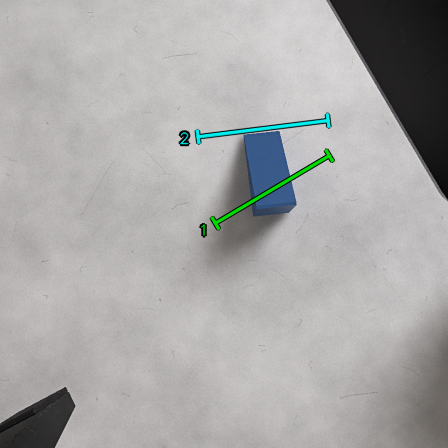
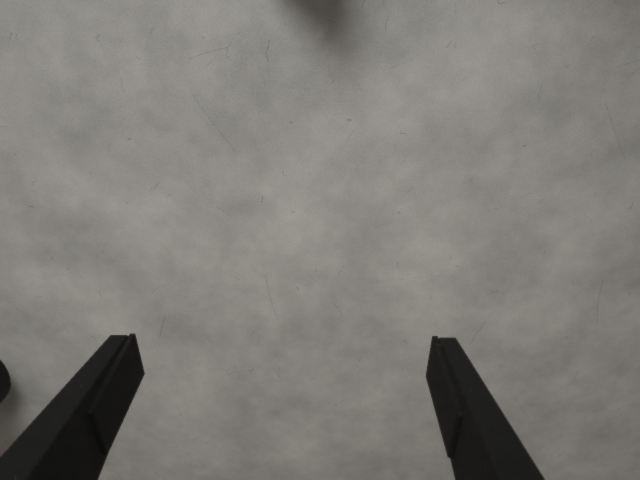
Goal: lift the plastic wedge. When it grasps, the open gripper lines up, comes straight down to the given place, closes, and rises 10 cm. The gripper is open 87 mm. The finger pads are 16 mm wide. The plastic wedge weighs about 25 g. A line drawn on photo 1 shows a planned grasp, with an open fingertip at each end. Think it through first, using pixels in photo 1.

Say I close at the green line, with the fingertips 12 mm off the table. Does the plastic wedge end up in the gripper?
Open fingertips: (215, 223) and (329, 155)
Way in: clear.
The fingers overlap it by 24 mm from their tips.
Width at the pads: 32 mm
Once gripped, the pads press on it head-on.
Weight: about 25 g
Center of mass: (269, 181), 7 mm horizontally from the middle of where it's gripped
The pads can hold that.
Answer: Yes
